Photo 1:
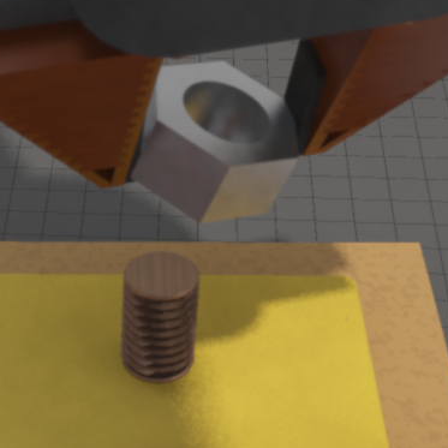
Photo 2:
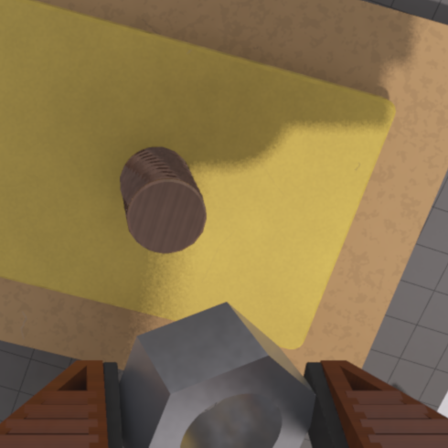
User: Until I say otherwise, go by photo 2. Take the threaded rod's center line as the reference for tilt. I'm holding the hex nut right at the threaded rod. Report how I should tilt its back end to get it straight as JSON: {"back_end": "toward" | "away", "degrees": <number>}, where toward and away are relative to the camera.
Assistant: {"back_end": "toward", "degrees": 14}
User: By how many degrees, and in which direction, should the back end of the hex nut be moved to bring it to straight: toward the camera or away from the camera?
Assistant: 14°, toward the camera
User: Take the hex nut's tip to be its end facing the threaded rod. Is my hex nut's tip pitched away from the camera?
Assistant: No.
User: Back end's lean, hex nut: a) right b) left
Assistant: a
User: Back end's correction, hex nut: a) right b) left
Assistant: b
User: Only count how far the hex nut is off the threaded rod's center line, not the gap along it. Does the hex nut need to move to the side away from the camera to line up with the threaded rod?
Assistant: No
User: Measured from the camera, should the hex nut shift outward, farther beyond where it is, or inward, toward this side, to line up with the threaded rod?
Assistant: Inward
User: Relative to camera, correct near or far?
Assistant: Near
